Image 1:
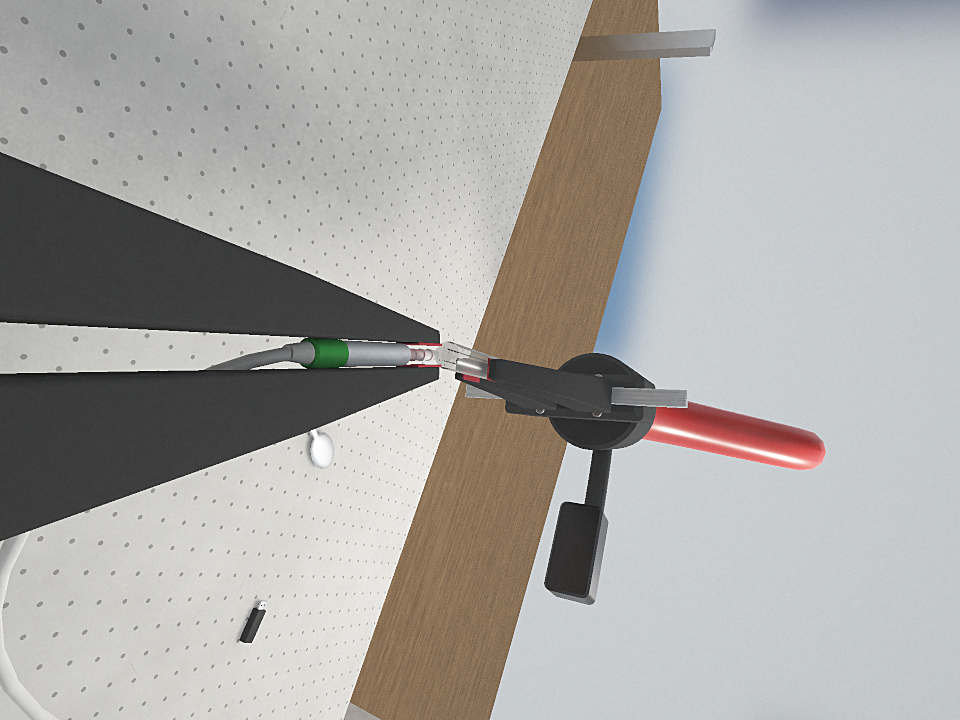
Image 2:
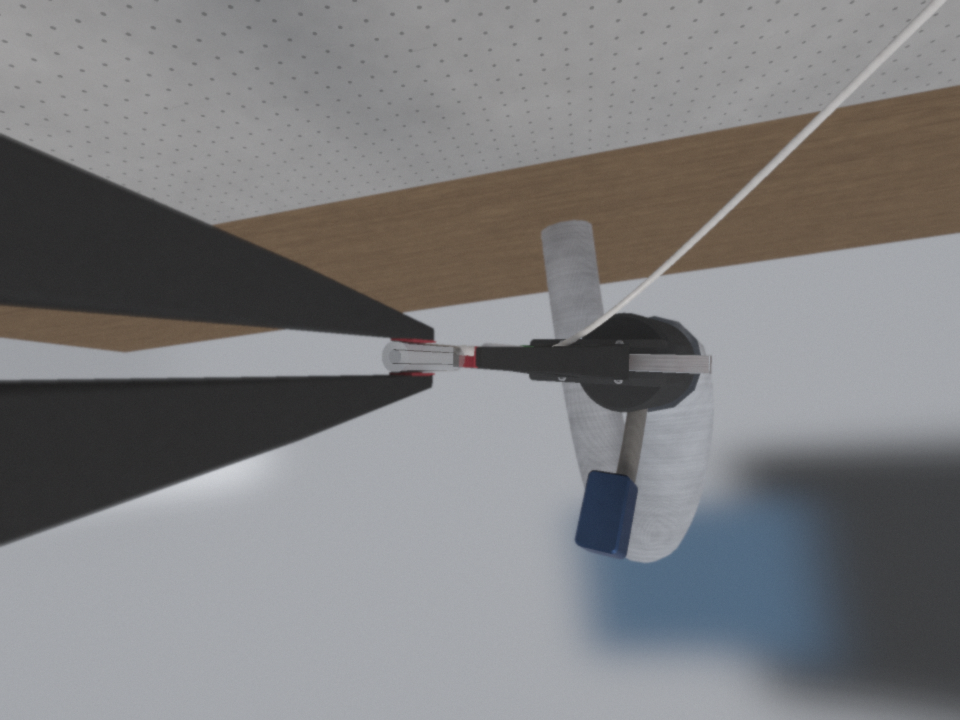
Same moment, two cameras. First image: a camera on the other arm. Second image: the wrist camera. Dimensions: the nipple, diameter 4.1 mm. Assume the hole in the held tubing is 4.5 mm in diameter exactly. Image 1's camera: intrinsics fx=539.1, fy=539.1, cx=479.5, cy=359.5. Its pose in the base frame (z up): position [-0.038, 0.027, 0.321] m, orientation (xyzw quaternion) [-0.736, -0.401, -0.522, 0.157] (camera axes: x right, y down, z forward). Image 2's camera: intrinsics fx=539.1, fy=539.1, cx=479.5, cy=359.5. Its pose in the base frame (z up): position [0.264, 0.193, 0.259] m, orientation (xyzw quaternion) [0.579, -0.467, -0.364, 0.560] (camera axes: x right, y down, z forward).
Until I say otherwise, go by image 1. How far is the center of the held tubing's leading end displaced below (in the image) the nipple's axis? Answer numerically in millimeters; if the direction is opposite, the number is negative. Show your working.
Leading end at (446, 355), nipple at (434, 355)
Gap along the axis ≈ 2.4 mm
Pushed straight on, it lands at (443, 355)
Its miss has a component of 0.3 px toward the top of the picture
Scale that way ≈ 2.98 px/mm
Offset = 0.3 / 2.98 = 0.1 mm
Answer: -0.1

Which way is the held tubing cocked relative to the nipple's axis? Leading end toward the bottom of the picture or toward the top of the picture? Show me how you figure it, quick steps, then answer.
Leading end at (446, 355)
30 mm back along its center line: (483, 366)
If it were straight, that would be at (484, 355)
The difference has a component of 10.4 px toward the bottom of the picture
At about 2.58 px/mm, that's 10.4 / 2.58 = 4.0 mm
Its back end leans asin(4.0 / 30) = 8° that way, so its leading end points toward the top of the picture
Answer: Up

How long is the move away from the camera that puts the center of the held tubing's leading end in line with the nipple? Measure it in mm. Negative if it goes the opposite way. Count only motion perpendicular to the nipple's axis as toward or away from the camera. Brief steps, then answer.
Image 1: leading end at (446, 355), nipple at (434, 355)
Image 2: leading end at (453, 358), nipple at (457, 349)
Let g be the gap along the axis, d the offset away from image 1's camera, and s the offset downward in image 1
s ≈ -0.1 mm
In image 1 it looks 4.0 mm out along the axis: 0.51 g - 0.86 d = 4.0
In image 2 it looks 1.3 mm out along the axis: 0.57 g + 0.02 d - 0.82 s = 1.3
Solving: g = 2.3 mm, d = -3.3 mm
Answer: 3.3
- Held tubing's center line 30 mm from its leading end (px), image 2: (408, 357)
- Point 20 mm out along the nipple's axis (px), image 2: (423, 348)
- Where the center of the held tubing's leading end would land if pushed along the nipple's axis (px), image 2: (457, 358)
